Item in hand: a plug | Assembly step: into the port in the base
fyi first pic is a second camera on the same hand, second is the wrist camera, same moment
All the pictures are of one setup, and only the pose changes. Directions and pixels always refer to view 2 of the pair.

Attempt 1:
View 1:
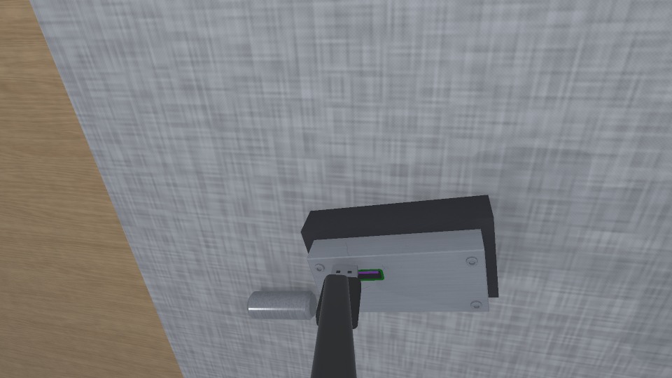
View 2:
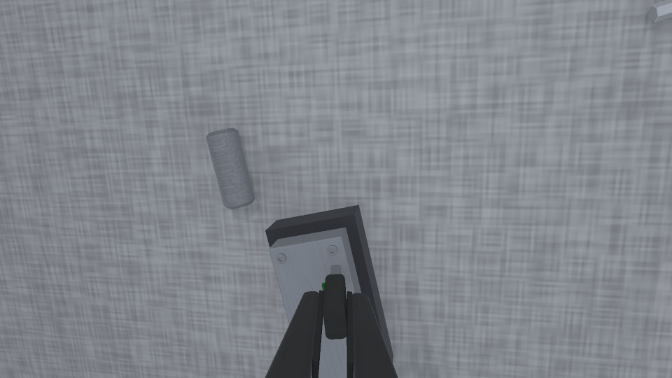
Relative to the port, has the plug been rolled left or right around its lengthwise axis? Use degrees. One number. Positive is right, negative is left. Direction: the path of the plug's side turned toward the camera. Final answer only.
9
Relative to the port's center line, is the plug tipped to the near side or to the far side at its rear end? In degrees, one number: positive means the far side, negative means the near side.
2
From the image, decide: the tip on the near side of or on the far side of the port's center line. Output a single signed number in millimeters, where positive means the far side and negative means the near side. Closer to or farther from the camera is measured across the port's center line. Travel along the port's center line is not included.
-11.3
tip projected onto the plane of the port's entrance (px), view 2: (337, 275)
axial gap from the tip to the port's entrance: 1.0 mm

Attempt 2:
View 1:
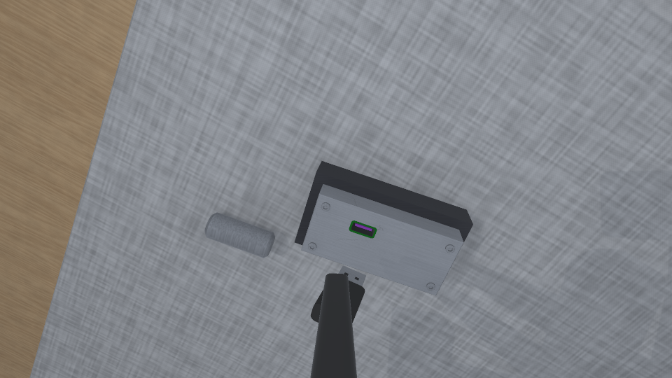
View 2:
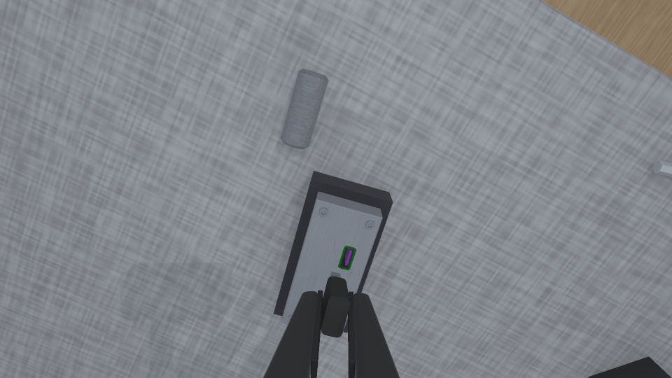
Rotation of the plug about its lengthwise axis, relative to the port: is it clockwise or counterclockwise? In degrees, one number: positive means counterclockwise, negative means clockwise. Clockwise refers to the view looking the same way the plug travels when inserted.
2
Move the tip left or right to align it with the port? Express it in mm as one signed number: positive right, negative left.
7.1
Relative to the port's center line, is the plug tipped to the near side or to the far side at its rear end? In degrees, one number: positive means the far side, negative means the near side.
-10
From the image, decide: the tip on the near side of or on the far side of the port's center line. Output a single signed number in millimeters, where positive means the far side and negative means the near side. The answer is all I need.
-2.3
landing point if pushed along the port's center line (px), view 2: (334, 254)
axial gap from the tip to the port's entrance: 31.1 mm

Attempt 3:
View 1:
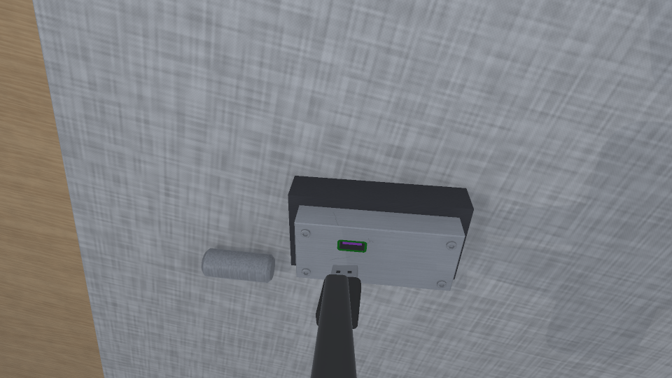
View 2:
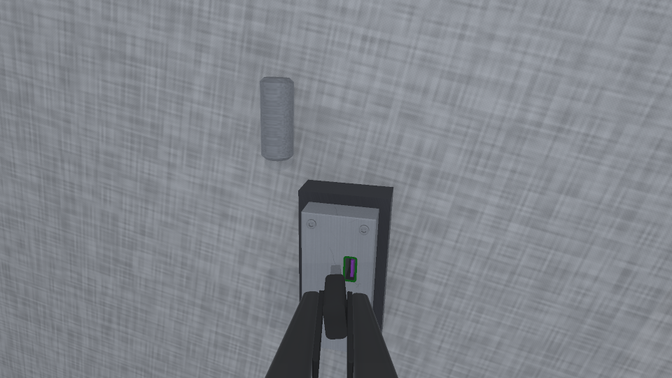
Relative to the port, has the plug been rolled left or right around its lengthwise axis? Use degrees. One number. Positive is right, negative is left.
-7
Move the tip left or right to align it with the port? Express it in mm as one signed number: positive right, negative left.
5.1
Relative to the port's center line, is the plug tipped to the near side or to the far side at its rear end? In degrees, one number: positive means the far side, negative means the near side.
-5
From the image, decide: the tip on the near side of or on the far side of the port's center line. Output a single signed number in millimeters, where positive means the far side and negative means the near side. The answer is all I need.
-1.0
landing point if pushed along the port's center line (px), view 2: (341, 264)
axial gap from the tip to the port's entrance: 11.2 mm
